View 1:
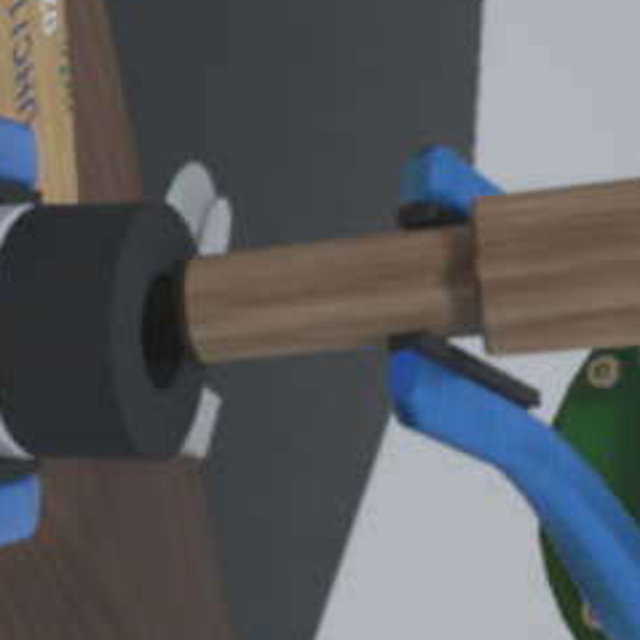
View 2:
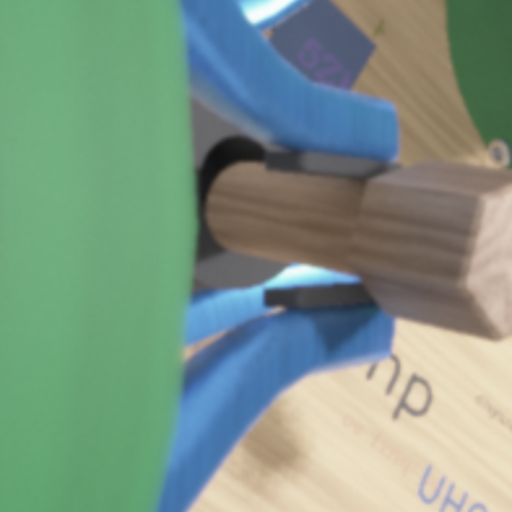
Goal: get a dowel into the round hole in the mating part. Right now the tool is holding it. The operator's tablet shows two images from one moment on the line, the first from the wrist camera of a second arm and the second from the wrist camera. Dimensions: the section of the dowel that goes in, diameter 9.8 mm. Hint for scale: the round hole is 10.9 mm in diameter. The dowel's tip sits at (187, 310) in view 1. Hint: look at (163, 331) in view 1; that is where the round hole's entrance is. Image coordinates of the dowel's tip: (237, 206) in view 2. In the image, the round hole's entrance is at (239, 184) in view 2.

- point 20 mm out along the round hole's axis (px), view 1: (380, 331)
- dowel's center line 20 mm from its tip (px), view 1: (404, 287)
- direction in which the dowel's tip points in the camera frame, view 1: [-0.96, 0.10, 0.26]
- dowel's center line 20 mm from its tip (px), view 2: (359, 228)
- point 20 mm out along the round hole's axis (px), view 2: (365, 182)
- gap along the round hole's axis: 2 mm
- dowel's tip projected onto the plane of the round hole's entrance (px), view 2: (228, 206)
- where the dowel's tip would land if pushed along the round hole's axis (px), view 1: (172, 310)

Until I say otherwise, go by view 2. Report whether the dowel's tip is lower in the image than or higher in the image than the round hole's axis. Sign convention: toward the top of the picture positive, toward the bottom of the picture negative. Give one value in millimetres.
-2

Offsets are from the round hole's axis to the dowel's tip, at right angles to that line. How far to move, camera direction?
1 mm away from the camera.

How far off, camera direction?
1 mm too close to the camera.

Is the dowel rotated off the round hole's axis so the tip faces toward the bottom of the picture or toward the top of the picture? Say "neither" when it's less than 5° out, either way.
up

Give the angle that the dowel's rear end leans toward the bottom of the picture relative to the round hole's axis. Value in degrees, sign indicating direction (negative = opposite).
6

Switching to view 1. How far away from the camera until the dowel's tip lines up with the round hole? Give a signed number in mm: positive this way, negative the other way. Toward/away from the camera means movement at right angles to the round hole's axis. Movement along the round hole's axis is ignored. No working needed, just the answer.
-2
